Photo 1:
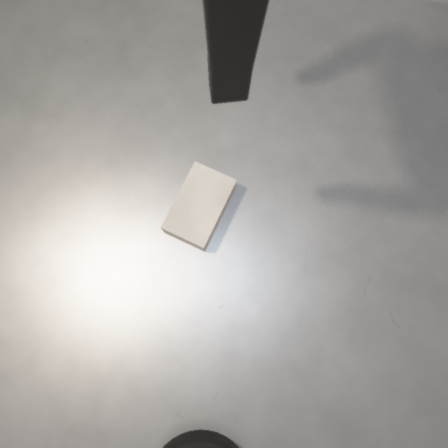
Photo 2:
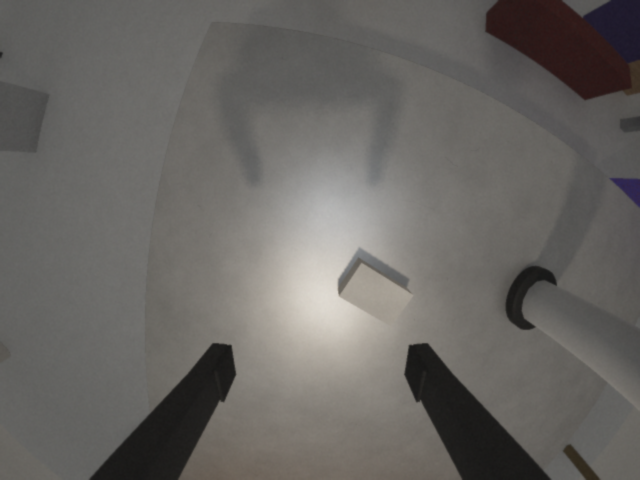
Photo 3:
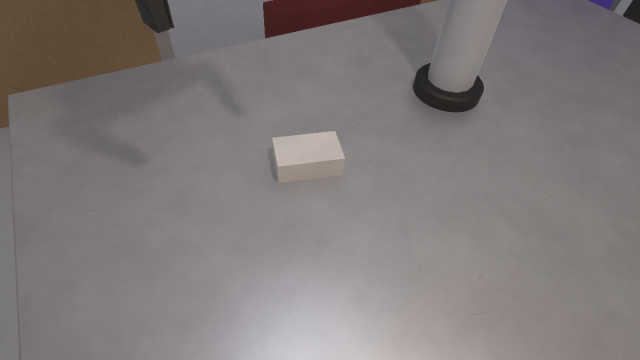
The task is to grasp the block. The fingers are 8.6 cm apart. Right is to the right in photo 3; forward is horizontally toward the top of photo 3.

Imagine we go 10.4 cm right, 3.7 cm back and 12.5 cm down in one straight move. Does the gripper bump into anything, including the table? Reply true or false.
false
